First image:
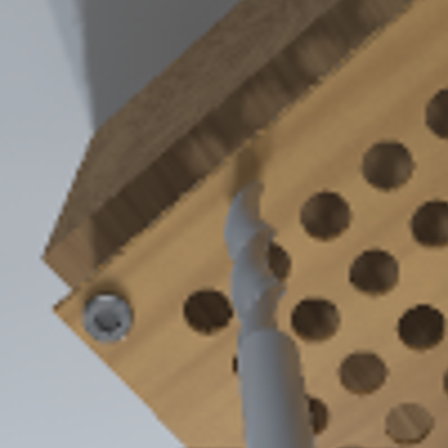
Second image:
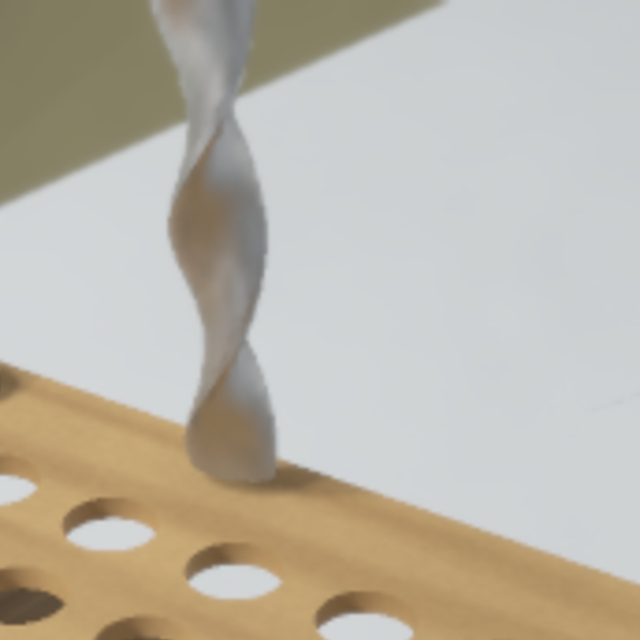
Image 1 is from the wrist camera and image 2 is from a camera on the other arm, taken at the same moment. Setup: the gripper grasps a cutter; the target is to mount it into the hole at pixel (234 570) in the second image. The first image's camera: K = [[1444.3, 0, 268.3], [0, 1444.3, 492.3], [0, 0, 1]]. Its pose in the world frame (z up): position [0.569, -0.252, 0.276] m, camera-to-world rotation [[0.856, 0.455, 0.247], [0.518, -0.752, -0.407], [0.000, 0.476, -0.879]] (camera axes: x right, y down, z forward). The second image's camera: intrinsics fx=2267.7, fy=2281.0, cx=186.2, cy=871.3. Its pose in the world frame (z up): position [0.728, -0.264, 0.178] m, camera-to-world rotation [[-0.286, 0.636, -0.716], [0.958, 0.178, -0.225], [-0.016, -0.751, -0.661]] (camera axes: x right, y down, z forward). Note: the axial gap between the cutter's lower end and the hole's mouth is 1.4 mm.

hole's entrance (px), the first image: [325, 216]
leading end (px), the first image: [246, 199]
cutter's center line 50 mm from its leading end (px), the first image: [271, 381]
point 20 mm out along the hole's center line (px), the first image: [331, 268]
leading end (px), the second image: [232, 467]
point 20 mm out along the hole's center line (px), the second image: [234, 294]
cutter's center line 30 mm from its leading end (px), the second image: [206, 58]
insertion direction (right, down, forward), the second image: [0.02, 0.75, 0.66]
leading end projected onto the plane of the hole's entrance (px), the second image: [232, 484]
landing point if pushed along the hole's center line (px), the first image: [246, 196]
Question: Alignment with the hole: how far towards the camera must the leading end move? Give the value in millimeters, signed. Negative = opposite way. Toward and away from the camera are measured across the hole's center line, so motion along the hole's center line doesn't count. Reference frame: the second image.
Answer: 10.7
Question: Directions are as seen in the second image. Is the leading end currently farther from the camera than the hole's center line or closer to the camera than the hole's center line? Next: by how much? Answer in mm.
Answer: farther, 10.7 mm
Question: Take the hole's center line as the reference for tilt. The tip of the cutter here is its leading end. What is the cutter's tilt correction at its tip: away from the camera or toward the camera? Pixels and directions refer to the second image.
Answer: The tip needs 5° toward the camera.
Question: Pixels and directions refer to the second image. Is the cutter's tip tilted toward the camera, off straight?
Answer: No.
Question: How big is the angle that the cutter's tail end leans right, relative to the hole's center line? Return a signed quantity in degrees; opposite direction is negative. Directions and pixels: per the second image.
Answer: -3
